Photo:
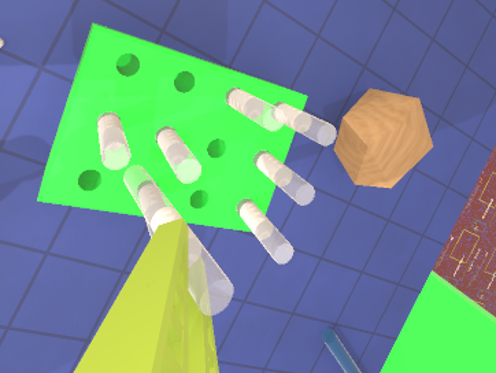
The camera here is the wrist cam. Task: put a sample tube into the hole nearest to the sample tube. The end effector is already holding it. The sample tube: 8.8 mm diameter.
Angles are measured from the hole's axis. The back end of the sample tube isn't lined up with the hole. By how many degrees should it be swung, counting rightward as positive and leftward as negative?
-9°

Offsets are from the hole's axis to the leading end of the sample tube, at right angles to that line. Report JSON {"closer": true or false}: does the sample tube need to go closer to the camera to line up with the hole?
{"closer": false}

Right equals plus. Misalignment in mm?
17 mm

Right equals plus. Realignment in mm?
-17 mm

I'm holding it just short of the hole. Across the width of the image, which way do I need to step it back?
To the left.

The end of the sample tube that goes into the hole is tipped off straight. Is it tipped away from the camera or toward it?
toward

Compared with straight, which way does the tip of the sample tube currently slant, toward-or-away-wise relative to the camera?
Toward the camera

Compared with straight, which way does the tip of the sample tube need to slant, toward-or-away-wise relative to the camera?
Away from the camera
